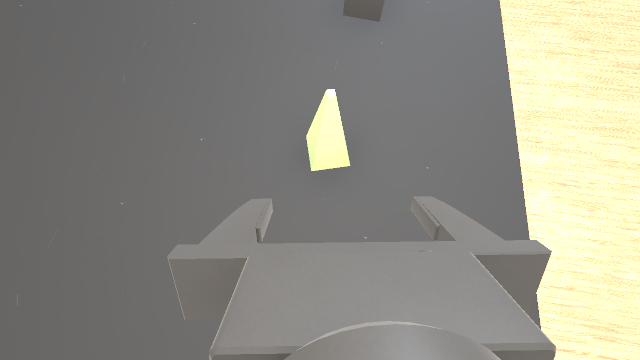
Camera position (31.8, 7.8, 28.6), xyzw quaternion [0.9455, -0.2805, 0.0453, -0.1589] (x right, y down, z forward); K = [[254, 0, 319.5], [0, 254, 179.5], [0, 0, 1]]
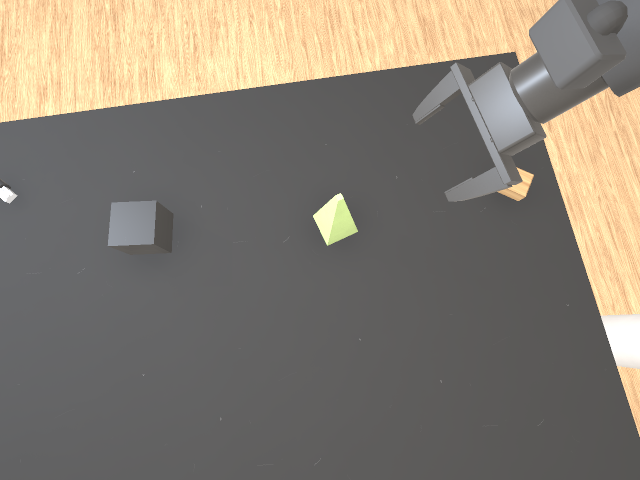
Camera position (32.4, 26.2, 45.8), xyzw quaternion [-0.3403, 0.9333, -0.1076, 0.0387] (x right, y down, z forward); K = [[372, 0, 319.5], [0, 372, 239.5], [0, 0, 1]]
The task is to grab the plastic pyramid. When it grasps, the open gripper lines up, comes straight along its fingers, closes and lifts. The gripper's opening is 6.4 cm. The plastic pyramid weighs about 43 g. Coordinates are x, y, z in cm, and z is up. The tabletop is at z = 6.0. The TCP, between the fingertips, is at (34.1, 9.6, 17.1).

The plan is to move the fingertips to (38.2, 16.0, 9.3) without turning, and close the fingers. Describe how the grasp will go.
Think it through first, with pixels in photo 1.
Open fingertips: (294, 138) and (369, 137)
Their height above the table: 3.3 cm
Way in: clear.
The fingers overlap it by 1.5 cm from their tips.
Width at the pads: 2.5 cm
Once gripped, the pads press on it about 15° from head-on.
Weight: about 43 g
Center of mass: (328, 138)
The pads can hold that.
Answer: It's held firmly, and lifts cleanly.

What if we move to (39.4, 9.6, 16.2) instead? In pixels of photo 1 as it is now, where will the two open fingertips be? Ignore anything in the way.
(362, 155) and (482, 153)

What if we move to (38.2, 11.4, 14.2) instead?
(323, 156) and (427, 155)
